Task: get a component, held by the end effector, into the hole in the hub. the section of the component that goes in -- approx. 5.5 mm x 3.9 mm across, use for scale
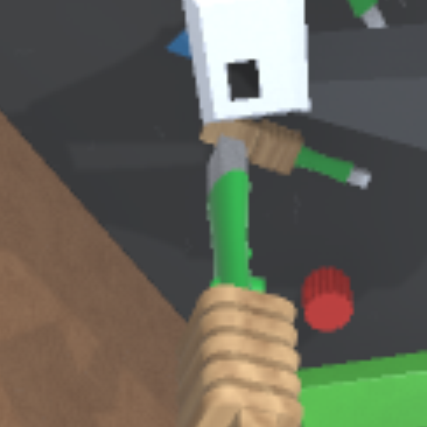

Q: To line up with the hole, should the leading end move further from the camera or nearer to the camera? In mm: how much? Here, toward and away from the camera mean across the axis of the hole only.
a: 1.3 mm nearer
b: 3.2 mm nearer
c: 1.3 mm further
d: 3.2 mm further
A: b
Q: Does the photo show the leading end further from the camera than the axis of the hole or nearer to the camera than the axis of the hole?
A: Further
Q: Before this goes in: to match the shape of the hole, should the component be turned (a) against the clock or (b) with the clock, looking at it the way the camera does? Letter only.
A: a
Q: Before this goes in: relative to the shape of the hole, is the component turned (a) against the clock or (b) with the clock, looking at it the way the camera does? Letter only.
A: b
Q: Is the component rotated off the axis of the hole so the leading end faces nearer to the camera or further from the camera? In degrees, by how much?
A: 1° further
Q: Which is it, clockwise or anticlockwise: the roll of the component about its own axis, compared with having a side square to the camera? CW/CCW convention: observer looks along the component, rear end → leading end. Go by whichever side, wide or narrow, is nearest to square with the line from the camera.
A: Clockwise
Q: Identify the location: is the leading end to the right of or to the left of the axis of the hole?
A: Left
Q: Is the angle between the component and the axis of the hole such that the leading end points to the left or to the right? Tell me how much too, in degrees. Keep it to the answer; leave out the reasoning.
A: 1° left
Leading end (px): (226,152)
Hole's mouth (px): (243,80)
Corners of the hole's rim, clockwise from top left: (225,63), (257,58), (260,97), (230,101)
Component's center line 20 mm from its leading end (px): (230,252)
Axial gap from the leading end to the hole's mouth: 11.4 mm
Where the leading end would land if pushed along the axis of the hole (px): (226,100)
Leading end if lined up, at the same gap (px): (244,133)
